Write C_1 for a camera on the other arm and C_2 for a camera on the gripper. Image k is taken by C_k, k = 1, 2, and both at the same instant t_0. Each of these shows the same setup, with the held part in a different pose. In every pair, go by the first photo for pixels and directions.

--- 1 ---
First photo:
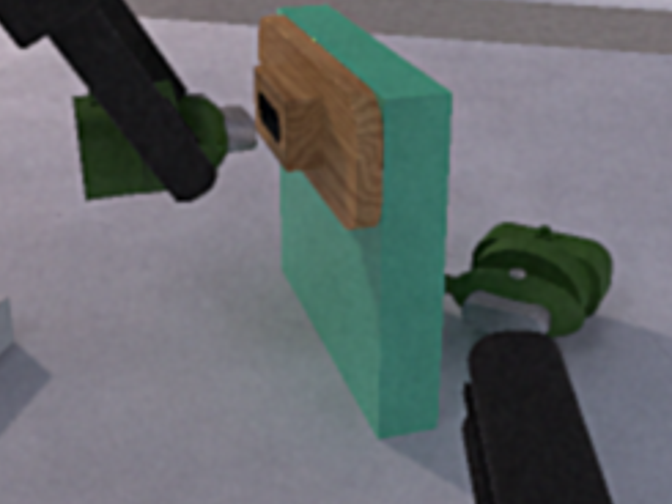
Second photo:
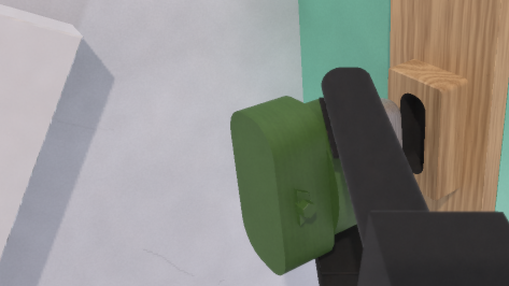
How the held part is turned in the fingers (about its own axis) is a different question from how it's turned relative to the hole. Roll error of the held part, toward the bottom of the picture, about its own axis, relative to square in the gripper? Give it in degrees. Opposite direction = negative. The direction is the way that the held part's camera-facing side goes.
-15
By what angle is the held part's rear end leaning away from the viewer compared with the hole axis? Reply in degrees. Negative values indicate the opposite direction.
2
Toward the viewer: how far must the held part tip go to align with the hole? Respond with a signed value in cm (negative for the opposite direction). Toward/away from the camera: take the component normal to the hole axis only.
0.06
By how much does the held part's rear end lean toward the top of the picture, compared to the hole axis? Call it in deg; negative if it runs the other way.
-1
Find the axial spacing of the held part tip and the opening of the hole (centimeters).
0.59 cm

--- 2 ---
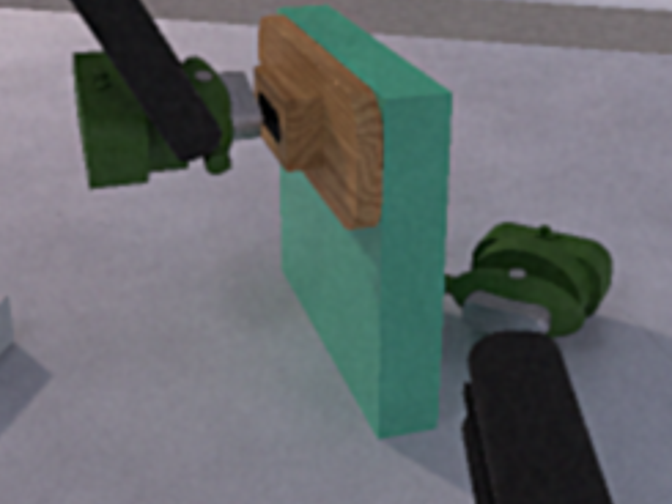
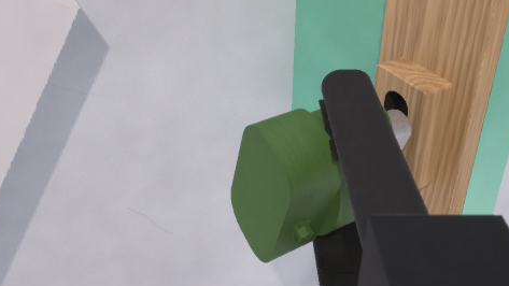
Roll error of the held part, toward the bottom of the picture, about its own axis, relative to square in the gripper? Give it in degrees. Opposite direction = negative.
16
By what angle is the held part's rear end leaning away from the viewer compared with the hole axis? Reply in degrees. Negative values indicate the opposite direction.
0
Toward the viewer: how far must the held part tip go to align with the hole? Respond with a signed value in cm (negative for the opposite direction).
-0.14
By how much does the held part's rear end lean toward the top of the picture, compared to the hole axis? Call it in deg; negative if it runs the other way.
0
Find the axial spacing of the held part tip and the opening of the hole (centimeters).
0.47 cm

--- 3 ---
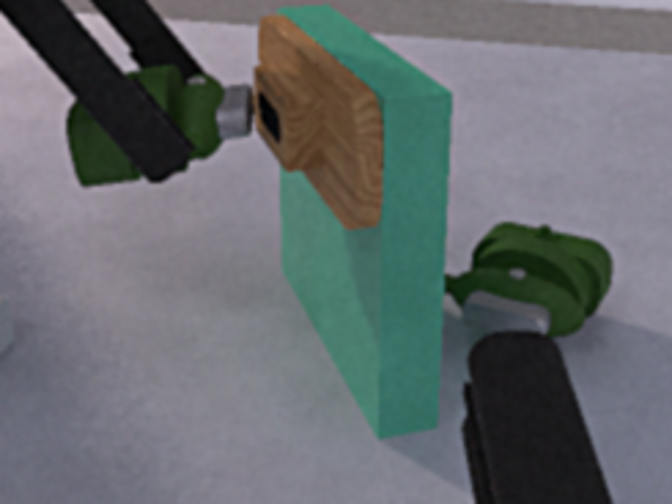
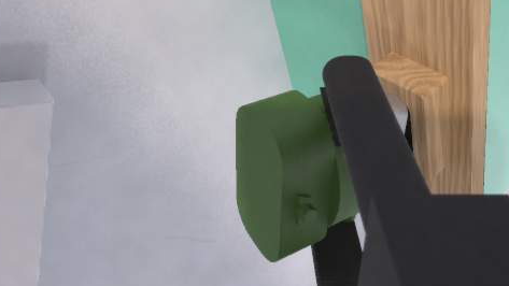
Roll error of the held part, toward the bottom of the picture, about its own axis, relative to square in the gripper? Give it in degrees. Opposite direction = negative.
0
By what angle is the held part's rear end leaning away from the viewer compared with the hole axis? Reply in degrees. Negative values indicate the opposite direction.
18
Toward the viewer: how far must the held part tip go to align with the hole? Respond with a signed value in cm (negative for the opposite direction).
0.25
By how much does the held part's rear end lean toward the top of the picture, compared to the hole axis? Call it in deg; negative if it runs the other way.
-2
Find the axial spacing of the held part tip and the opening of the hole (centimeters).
0.44 cm

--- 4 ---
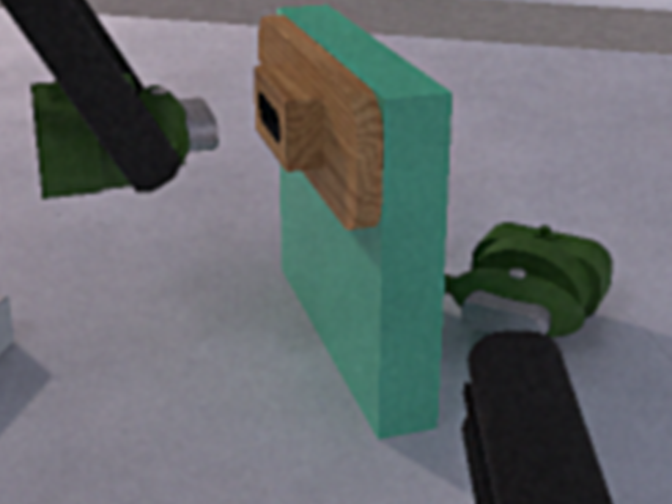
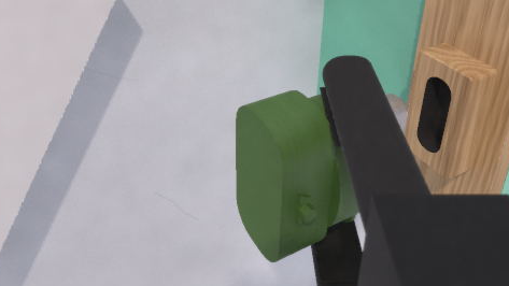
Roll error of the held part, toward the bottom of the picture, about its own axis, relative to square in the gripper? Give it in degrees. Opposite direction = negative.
0
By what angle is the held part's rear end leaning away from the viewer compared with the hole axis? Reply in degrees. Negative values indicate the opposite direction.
0
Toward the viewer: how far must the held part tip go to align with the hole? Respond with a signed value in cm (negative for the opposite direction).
0.00
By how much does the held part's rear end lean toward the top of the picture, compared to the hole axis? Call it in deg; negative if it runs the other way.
0
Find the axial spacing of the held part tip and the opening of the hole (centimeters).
1.64 cm

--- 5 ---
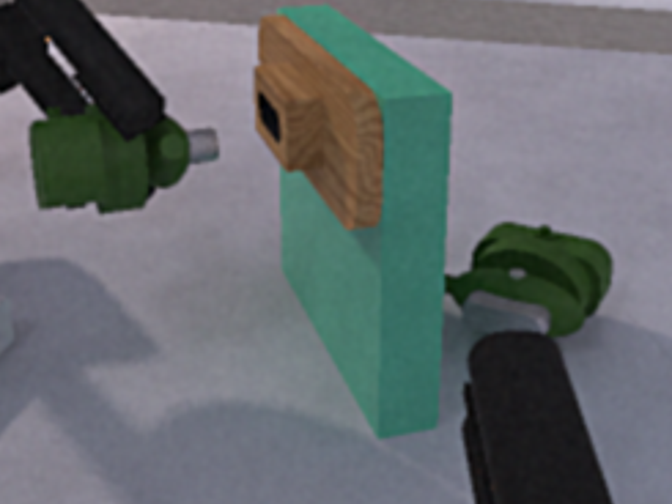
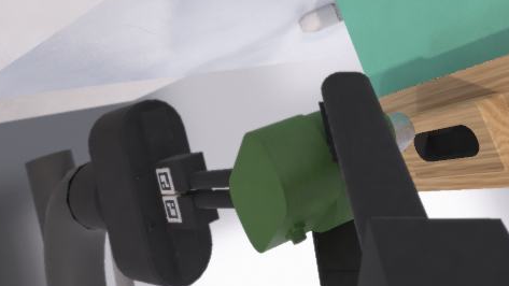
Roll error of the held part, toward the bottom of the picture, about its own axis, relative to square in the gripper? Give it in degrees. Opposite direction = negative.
25
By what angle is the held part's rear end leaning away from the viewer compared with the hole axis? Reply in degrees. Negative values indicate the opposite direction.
-3
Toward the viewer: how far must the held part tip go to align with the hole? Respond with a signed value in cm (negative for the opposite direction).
0.21
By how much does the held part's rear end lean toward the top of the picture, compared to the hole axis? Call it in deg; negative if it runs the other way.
-1
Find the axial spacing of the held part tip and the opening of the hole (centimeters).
1.71 cm

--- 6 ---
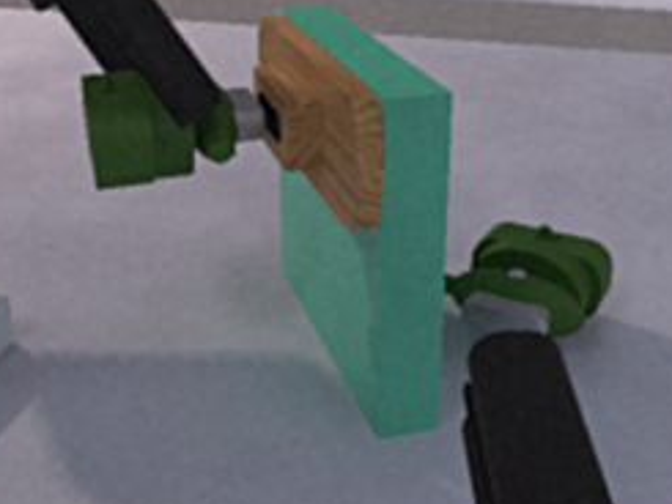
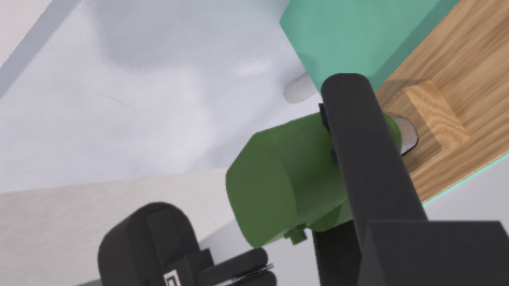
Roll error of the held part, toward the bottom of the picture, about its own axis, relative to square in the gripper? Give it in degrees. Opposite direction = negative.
32
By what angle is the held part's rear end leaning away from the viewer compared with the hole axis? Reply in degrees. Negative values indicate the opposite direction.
1
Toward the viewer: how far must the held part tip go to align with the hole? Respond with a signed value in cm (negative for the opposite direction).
0.36
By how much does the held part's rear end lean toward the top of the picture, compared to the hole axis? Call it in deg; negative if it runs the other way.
-1
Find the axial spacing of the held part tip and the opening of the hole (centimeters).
0.28 cm
